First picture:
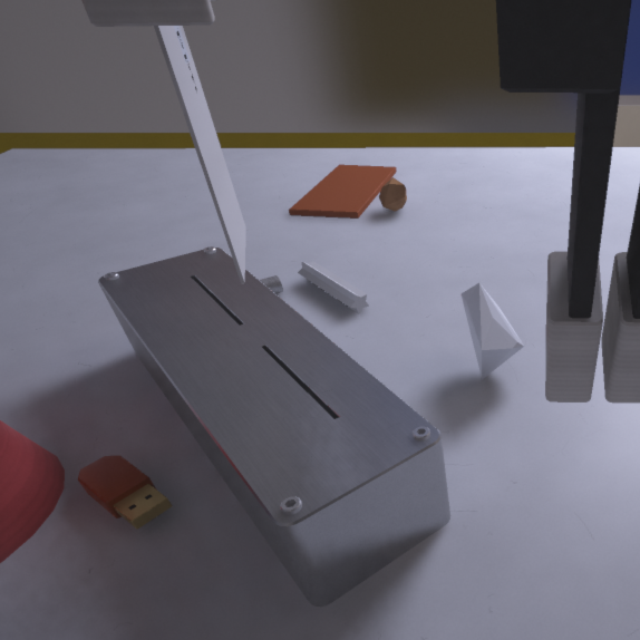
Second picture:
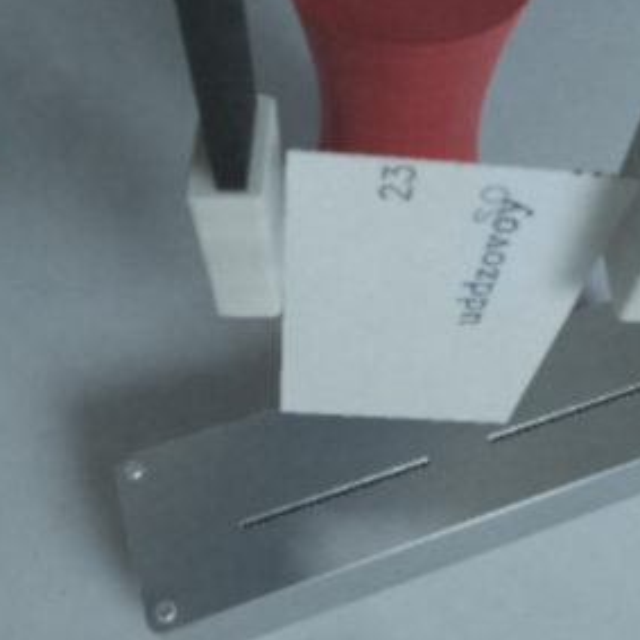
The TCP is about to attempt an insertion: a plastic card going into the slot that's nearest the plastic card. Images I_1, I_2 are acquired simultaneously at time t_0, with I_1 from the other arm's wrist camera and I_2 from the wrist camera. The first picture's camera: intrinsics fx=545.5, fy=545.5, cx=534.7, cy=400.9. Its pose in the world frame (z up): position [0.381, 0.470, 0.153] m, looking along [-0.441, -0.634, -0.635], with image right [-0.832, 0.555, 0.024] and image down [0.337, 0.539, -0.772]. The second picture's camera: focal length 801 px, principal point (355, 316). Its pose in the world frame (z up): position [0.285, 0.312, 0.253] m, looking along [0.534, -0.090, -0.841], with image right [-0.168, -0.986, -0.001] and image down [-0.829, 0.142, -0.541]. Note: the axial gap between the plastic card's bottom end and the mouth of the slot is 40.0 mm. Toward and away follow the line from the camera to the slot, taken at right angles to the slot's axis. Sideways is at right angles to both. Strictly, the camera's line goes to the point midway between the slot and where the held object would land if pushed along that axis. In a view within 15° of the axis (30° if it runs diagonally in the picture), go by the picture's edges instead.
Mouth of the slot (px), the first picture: (297, 378)
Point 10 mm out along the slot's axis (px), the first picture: (289, 354)
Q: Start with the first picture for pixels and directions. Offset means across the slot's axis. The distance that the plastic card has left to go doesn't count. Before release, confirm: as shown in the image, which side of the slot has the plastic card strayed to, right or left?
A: Left
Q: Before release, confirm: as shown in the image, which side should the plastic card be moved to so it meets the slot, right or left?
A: Right
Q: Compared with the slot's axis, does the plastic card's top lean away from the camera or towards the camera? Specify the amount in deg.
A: Away, 5°
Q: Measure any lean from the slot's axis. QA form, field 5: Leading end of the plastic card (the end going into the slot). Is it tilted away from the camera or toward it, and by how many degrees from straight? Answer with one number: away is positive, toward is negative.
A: -5°
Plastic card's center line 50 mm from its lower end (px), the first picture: (182, 62)
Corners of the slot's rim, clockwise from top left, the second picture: (243, 522), (425, 459), (427, 465), (245, 528)
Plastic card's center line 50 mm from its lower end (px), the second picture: (428, 298)
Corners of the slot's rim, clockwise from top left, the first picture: (261, 346), (266, 345), (338, 415), (333, 417)
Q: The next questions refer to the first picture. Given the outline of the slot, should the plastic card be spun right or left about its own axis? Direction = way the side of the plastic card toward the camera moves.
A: Right
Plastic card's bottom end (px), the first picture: (244, 252)
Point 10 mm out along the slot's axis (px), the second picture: (336, 480)
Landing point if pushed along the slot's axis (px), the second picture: (388, 477)
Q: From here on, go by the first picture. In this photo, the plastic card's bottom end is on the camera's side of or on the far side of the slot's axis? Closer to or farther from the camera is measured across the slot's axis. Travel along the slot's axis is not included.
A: Far side
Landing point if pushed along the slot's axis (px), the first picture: (279, 358)
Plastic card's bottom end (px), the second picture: (394, 415)
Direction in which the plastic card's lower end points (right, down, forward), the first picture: [0.01, 0.82, 0.57]
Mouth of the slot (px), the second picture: (337, 493)
